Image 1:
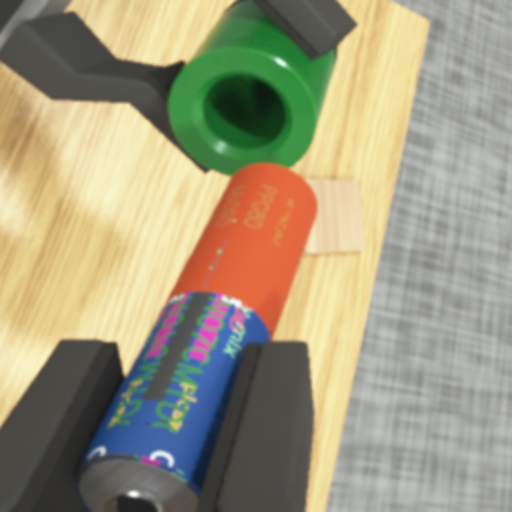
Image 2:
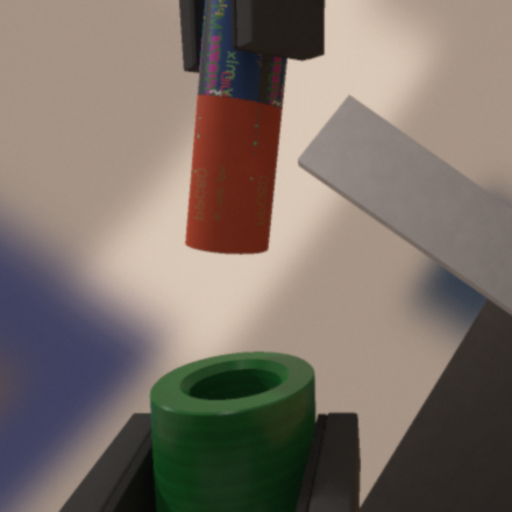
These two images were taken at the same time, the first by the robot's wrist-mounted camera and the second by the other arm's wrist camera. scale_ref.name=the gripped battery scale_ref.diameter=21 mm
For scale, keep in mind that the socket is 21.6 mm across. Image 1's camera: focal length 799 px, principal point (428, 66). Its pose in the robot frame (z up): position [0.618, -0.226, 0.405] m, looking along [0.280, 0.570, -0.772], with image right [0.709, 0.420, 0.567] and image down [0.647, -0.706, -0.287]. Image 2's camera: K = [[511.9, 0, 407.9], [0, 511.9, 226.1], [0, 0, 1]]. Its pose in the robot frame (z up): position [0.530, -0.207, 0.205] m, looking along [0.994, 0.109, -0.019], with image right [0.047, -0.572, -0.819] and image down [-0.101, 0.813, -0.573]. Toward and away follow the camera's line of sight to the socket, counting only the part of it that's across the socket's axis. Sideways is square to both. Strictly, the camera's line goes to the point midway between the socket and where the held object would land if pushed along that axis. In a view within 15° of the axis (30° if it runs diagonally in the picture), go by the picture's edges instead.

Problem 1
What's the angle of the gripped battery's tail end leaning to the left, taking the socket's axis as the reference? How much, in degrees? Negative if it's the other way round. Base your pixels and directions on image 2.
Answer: -7
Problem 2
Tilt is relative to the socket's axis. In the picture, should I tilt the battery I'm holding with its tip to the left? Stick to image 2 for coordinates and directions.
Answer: No
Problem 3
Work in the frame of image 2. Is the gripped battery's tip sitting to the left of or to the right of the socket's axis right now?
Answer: Left
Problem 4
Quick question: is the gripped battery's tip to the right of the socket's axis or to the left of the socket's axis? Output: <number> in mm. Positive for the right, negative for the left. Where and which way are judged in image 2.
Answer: -0.8
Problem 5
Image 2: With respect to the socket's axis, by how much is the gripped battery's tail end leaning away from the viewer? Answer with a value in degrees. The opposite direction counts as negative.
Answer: -3
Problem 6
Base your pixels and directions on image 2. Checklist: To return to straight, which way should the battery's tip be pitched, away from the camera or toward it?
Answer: The tip should be pitched 3° toward the camera.
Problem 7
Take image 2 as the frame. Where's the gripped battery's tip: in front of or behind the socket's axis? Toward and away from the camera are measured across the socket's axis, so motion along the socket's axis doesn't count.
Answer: Behind
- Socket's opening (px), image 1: (242, 116)
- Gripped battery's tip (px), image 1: (272, 200)
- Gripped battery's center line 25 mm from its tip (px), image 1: (237, 281)
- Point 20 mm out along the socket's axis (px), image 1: (222, 156)
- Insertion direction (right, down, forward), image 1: [0.02, -0.41, 0.91]
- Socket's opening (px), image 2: (236, 377)
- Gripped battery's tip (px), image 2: (227, 247)
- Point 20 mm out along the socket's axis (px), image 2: (233, 298)
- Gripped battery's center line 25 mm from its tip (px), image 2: (236, 153)
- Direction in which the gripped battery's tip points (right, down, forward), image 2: [-0.13, 0.99, 0.11]
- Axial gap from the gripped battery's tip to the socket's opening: 30.7 mm
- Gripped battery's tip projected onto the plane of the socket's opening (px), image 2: (232, 358)
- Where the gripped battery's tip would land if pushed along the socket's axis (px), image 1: (295, 133)
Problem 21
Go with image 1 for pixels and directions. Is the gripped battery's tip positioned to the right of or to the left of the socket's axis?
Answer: Right
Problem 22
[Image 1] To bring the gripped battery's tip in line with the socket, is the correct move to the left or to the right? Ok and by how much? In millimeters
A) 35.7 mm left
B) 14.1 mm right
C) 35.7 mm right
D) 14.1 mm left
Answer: D
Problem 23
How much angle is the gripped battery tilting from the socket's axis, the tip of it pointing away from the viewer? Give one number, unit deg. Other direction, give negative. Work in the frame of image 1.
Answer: -7
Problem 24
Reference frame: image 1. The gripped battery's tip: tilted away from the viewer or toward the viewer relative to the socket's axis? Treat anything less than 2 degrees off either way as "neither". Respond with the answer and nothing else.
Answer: Toward
